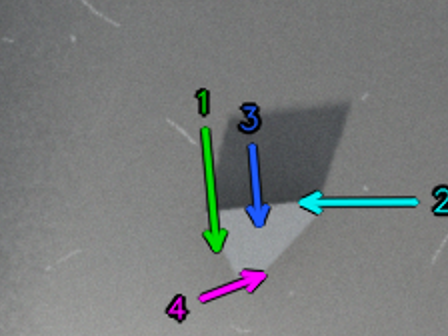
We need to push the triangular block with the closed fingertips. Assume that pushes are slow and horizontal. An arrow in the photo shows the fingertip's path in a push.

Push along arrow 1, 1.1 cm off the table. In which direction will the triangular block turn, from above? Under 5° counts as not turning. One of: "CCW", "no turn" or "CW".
CCW
